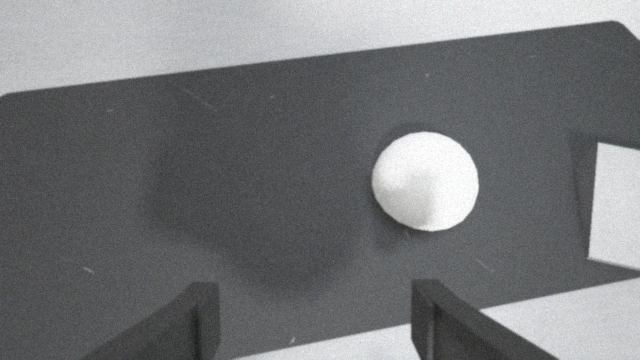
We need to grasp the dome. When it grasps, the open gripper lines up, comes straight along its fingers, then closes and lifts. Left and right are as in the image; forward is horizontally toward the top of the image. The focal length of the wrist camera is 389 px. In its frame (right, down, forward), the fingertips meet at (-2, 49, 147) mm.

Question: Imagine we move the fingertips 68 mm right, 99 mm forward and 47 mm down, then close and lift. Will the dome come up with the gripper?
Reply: Yes

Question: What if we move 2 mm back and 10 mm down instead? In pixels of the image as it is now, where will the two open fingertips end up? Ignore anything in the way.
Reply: (224, 323) and (406, 320)

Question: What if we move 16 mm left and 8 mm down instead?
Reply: (183, 316) and (365, 314)

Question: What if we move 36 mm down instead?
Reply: (236, 332) and (394, 330)

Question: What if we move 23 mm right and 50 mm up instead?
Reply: (268, 264) and (534, 260)
